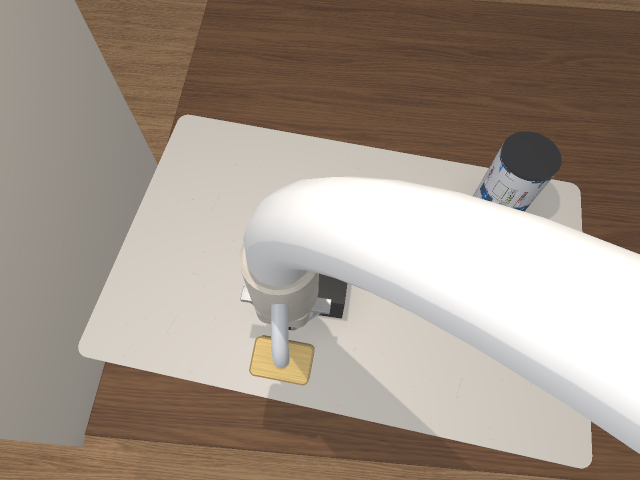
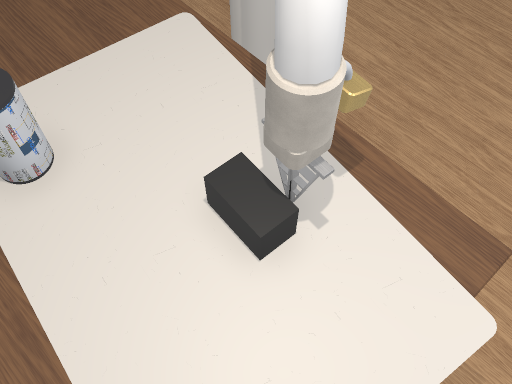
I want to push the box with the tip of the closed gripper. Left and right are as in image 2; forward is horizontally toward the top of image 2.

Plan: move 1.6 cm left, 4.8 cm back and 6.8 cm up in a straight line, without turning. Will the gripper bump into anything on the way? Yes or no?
Yes
